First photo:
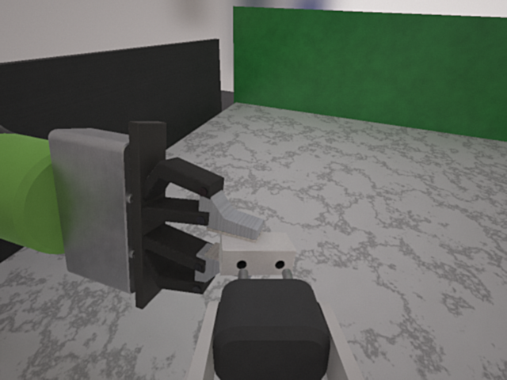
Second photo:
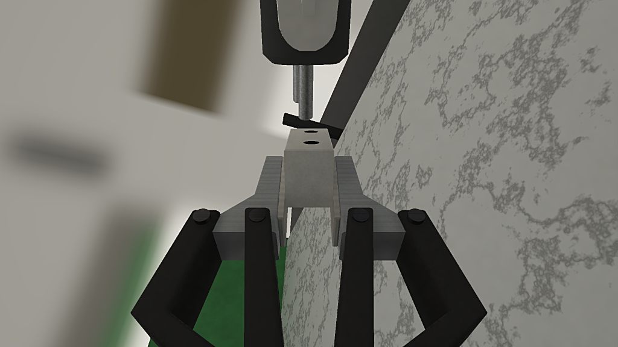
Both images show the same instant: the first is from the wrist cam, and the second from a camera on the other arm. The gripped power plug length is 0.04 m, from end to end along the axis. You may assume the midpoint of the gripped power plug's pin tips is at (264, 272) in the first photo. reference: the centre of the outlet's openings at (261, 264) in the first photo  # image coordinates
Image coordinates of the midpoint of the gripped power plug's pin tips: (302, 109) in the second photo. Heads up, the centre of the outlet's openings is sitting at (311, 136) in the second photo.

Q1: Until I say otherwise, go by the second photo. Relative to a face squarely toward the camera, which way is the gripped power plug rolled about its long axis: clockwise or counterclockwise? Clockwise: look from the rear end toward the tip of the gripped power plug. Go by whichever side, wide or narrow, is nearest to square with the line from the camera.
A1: counterclockwise
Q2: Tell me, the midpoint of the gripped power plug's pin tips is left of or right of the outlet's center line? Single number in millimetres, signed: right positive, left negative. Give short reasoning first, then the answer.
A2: Tip at (302, 109), outlet at (311, 136)
Gap along the axis ≈ 9.1 mm
Pushed straight in, it lands at (302, 137)
Its miss has a component of 8.8 px left
Scale that way ≈ 2.96 px/mm
Offset = 8.8 / 2.96 = 3.0 mm
Answer: -3.0
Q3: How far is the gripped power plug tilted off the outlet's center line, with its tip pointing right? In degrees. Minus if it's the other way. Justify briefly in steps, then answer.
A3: Tip at (302, 109)
10 mm back along its center line: (302, 78)
If it were straight, that would be at (302, 78)
The difference has a component of 0.3 px right
At about 3.14 px/mm, that's 0.3 / 3.14 = 0.1 mm
Its rear end leans asin(0.1 / 10) = 1° that way, so its tip points left
Answer: -1
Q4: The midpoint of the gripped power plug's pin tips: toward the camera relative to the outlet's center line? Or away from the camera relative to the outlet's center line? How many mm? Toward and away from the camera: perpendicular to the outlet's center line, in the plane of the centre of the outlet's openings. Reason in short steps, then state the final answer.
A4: The second photo: tip at (302, 109), outlet at (311, 136)
The first photo: tip at (264, 272), outlet at (261, 264)
Let g be the gap along the axis, d the offset away from the second photo's camera, and s the offset to the right in the second photo
s ≈ -3.0 mm
In the second photo it looks 8.8 mm out along the axis: 0.98 g + 0.19 d = 8.8
In the first photo it looks 0.6 mm across the axis (right is positive): 0.92 d - 0.38 s = 0.6
Solving: g = 9.1 mm, d = -0.6 mm
Answer: toward, 0.6 mm
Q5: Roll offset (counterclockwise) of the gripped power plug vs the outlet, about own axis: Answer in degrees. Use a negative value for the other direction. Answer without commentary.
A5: 7
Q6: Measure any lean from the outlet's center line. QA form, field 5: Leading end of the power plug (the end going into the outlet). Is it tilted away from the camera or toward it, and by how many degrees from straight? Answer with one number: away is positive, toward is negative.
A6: 10°
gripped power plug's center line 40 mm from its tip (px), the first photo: (271, 365)
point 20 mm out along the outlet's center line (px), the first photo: (271, 295)
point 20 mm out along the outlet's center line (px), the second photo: (311, 75)
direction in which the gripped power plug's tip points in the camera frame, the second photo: [-0.01, 0.89, 0.46]
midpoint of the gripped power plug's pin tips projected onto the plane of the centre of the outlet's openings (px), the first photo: (260, 259)
